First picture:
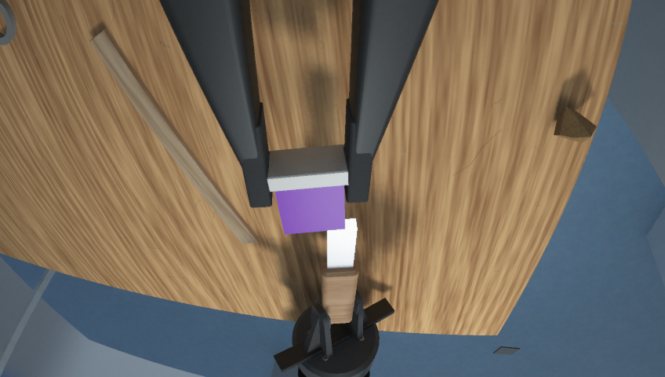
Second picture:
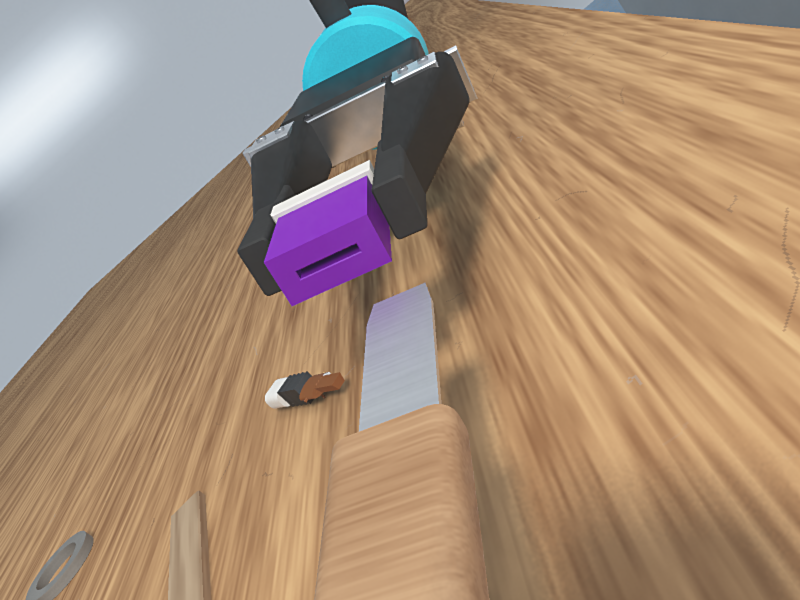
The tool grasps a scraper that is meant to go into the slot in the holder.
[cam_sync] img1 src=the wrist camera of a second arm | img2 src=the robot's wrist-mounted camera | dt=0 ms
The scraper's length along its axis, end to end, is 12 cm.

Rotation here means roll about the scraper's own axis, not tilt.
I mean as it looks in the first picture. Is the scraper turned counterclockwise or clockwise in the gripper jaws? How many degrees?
26.2° clockwise
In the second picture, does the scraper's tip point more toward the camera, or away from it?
Away
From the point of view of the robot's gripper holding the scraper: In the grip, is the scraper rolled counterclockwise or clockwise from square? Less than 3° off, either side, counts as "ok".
Counterclockwise
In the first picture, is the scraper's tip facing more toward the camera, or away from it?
Toward
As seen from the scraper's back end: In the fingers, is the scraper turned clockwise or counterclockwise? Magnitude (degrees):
26.2° counterclockwise
